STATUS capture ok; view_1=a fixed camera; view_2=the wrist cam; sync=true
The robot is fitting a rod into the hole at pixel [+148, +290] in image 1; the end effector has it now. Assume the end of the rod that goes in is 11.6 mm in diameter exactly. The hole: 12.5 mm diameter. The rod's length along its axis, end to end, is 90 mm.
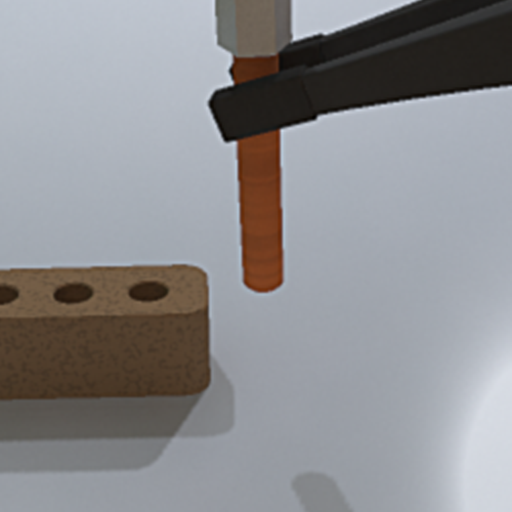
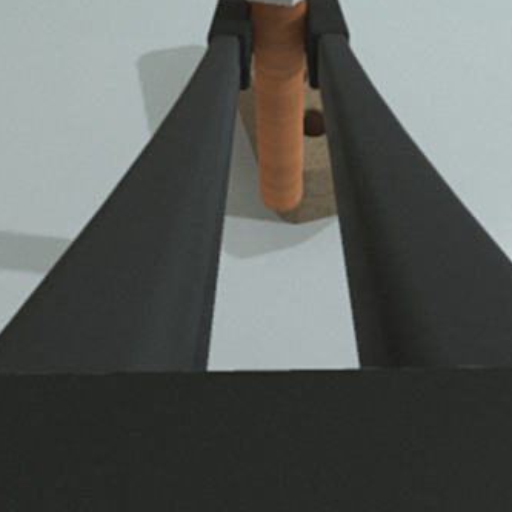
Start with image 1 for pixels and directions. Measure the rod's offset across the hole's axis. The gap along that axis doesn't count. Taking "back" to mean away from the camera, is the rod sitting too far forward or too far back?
too far forward
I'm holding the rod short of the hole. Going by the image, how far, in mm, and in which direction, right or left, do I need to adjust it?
34.2 mm, left
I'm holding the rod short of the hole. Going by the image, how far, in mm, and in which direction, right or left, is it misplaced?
34.2 mm, right
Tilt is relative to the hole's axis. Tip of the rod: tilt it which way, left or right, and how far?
2° to the left
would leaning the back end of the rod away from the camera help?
yes
